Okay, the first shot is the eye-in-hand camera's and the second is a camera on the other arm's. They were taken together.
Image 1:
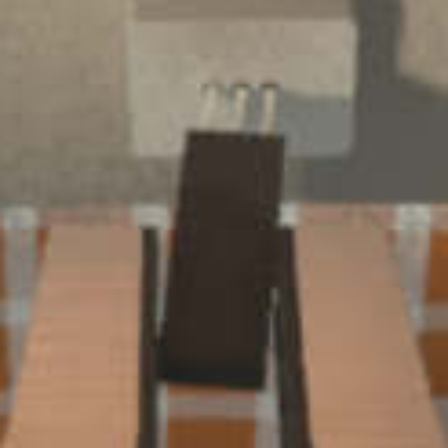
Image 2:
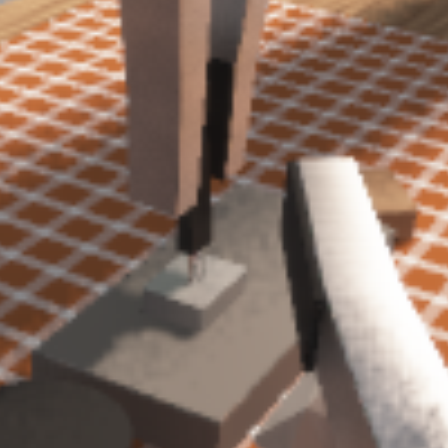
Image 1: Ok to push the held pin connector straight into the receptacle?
Not yet. Swing the held pin connector's back end 6° right and 9° towards the camera, pivoting on its tip. Then push it straight in.
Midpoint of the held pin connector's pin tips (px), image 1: (241, 91)
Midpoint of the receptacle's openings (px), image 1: (241, 90)
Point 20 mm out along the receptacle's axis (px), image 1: (246, 232)
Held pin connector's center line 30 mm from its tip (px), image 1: (213, 356)
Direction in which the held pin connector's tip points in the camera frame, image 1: [0.10, -0.71, 0.70]
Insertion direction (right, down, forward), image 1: [0.01, -0.59, 0.80]
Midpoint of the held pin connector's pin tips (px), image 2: (196, 276)
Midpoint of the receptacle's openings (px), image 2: (195, 277)
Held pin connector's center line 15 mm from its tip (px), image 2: (194, 210)
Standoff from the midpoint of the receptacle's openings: 0.5 mm
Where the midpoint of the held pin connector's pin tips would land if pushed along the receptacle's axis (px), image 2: (196, 278)
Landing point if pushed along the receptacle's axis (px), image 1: (241, 88)
